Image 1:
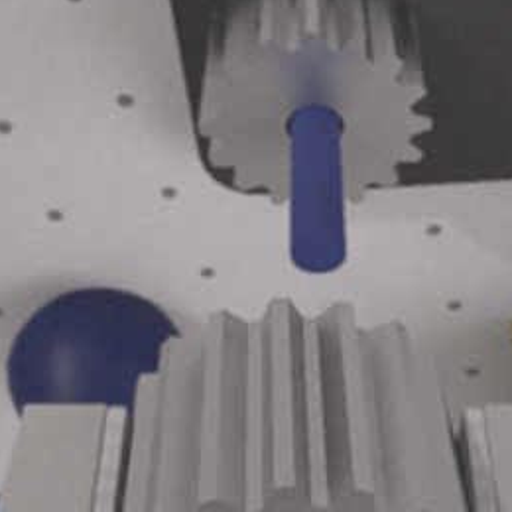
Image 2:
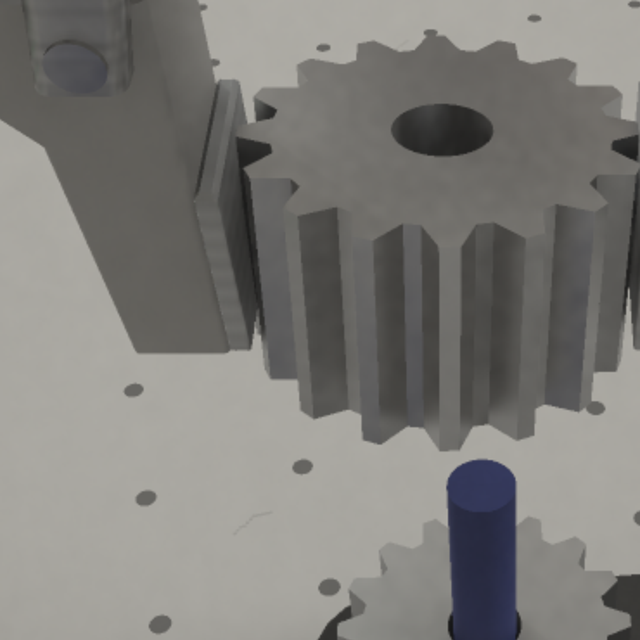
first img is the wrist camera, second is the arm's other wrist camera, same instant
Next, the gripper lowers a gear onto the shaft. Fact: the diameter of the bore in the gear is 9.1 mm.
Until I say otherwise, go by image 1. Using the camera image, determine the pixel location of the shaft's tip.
[318, 254]

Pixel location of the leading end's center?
[292, 409]

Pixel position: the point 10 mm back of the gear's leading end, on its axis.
[294, 488]

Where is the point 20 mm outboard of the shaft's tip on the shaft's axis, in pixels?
[321, 382]

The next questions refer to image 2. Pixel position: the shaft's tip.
[481, 485]

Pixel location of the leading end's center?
[442, 325]

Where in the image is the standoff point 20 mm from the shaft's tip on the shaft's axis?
[478, 354]

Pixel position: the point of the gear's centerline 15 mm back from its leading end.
[442, 197]

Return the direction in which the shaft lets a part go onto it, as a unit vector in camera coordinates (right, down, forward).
[-0.01, 0.72, 0.69]

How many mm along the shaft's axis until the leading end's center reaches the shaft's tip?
24 mm

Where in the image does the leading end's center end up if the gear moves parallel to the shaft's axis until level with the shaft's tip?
[449, 483]

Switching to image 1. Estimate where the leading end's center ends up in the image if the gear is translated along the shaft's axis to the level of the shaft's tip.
[292, 253]

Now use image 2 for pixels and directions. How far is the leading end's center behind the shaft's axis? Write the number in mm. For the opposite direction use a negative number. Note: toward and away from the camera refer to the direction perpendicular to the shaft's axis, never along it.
0

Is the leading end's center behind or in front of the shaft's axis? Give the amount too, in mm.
0 mm

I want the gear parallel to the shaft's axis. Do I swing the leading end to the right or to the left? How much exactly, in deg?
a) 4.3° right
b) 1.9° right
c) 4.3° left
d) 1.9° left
b

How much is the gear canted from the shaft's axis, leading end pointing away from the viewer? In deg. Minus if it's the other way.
-4.2

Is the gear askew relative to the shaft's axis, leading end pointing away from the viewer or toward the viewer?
toward
